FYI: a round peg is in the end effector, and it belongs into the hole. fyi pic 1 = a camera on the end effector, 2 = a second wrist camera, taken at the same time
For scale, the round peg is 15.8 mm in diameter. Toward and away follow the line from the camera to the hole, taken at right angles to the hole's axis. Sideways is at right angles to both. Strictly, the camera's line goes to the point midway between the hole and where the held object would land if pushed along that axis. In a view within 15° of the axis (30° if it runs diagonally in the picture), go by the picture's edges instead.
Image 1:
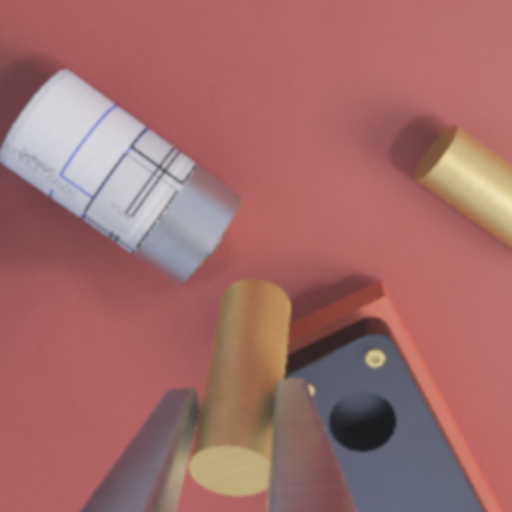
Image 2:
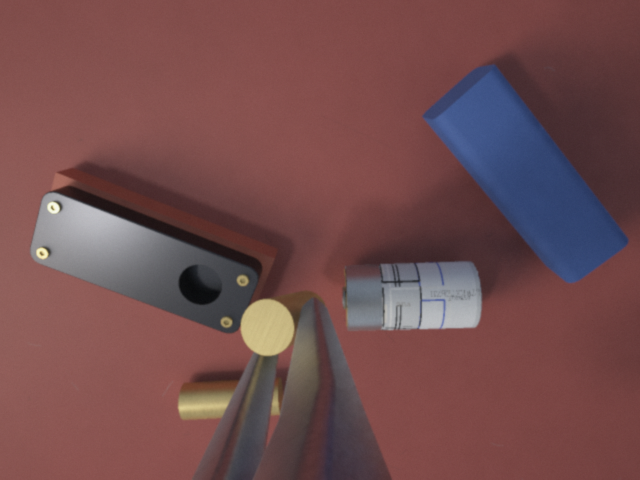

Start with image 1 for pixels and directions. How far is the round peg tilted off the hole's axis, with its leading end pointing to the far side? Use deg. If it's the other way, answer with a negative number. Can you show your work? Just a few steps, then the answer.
If it were straight, the round peg would be seen about 22° from end-on
It's seen about 45° from end-on
Its back end leans 45 - 22 = 23° to the far side, so its leading end points to the near side
Answer: -23

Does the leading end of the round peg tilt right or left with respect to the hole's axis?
Right

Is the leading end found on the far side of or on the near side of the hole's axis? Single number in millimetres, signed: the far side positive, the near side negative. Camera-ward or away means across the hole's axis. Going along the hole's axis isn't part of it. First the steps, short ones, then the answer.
Image 1: leading end at (255, 305), hole at (362, 422)
Image 2: leading end at (306, 311), hole at (200, 285)
Let g be the gap along the axis, d the offset away from image 1's camera, and s the offset to the right in image 1
s ≈ -24.2 mm
In image 1 it looks -28.5 mm out along the axis: 0.51 g + 0.86 d + 0.11 s = -28.5
In image 2 it looks -12.0 mm out along the axis: 0.46 g - 0.21 d + 0.86 s = -12.0
Solving: g = 4.3 mm, d = -32.6 mm
Answer: -32.6

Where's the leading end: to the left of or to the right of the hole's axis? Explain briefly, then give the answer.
Leading end at (255, 305), hole at (362, 422)
Gap along the axis ≈ 4.4 mm
Pushed straight in, it lands at (256, 298)
Its miss has a component of 102.1 px left
Scale that way ≈ 4.22 px/mm
Offset = 102.1 / 4.22 = 24.2 mm
Answer: Left
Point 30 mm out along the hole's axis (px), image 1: (374, 497)
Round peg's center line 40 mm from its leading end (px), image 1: (234, 457)
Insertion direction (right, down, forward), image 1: [0.02, -0.30, 0.95]
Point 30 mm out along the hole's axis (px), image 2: (175, 322)
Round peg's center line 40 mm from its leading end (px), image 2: (270, 325)
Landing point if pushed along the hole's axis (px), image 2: (306, 306)

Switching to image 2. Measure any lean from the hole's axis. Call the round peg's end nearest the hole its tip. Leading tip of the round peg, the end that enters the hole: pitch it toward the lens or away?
Toward the lens
